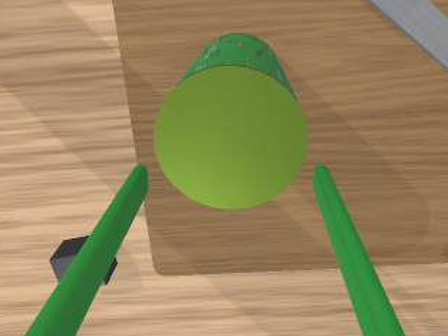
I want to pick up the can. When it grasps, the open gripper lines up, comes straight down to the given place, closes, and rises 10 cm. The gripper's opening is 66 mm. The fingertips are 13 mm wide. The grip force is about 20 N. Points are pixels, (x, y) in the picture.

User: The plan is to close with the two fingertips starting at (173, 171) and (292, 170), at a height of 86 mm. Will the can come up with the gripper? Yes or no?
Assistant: No
